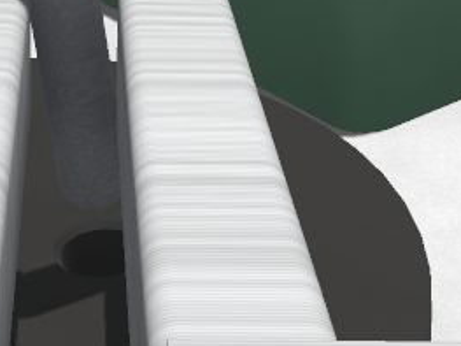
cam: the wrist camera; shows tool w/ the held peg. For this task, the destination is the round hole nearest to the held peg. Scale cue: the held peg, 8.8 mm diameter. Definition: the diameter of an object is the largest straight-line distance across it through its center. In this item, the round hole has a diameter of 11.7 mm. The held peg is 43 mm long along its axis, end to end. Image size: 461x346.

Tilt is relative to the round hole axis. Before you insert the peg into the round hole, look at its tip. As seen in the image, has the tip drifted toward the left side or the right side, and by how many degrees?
The right side, 5 degrees
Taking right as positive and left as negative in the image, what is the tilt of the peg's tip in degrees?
5°
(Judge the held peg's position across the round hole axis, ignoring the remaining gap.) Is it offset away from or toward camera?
Toward
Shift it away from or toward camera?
Away
